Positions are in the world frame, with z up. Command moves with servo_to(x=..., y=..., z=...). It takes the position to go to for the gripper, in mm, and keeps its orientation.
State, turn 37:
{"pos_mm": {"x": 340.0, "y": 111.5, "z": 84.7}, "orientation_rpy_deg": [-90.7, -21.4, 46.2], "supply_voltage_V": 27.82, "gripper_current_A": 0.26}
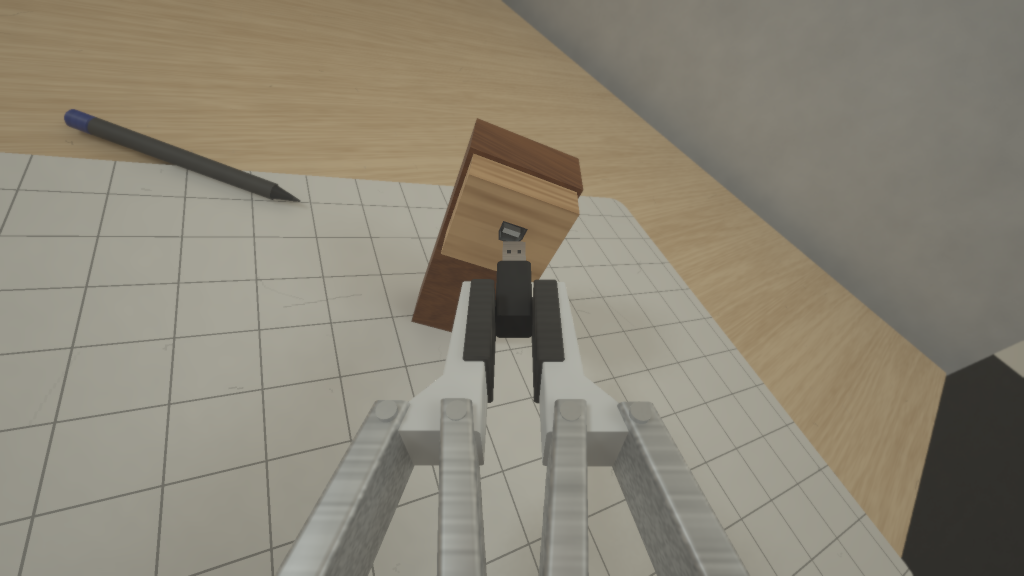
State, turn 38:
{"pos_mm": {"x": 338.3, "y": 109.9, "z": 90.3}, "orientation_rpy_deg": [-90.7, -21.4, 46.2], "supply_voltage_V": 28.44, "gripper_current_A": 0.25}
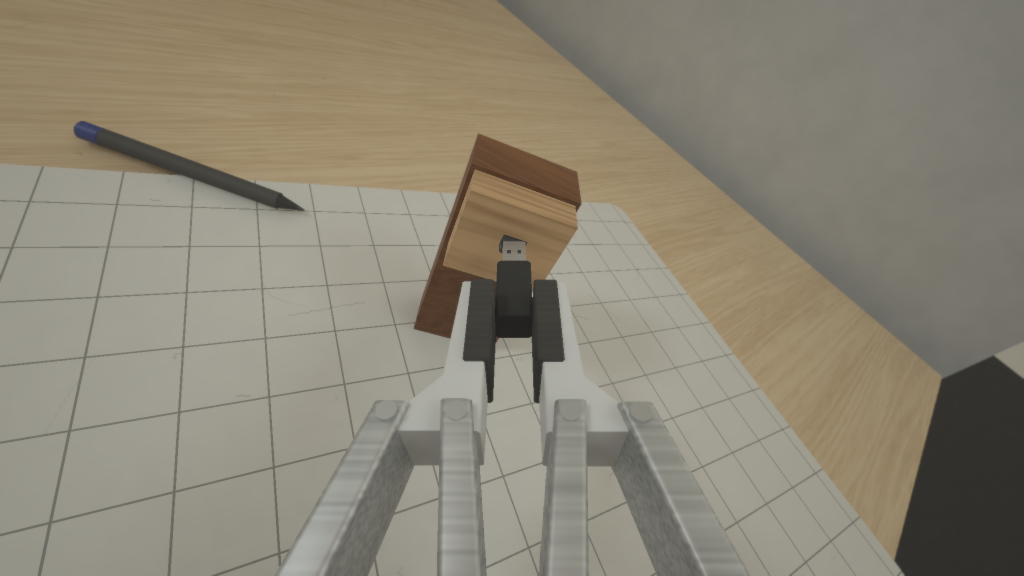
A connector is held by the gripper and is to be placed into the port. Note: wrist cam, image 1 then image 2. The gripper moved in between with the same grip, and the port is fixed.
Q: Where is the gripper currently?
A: {"x": 338.3, "y": 109.9, "z": 90.3}
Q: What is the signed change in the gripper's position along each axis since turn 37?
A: {"x": -1.7, "y": -1.6, "z": 5.6}
